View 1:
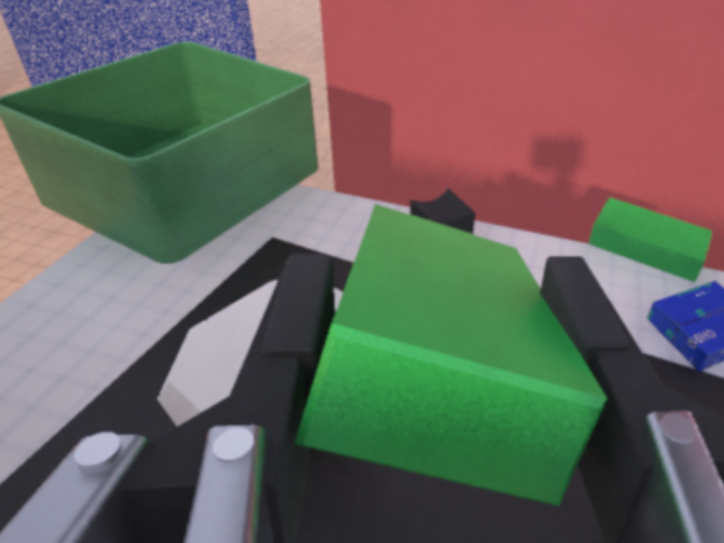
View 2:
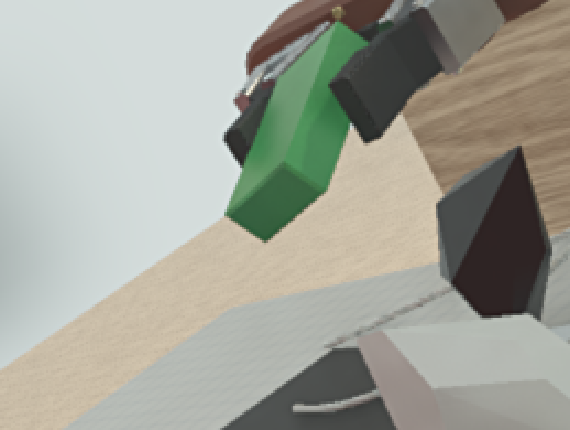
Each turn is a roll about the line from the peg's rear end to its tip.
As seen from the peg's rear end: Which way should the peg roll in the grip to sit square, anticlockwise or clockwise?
Anticlockwise
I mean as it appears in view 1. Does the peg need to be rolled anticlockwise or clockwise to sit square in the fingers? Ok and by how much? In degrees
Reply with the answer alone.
Anticlockwise, 16 degrees
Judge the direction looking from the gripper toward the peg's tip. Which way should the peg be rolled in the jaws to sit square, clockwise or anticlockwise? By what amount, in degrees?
Anticlockwise, 16 degrees
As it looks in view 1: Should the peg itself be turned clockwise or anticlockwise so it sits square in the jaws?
Anticlockwise
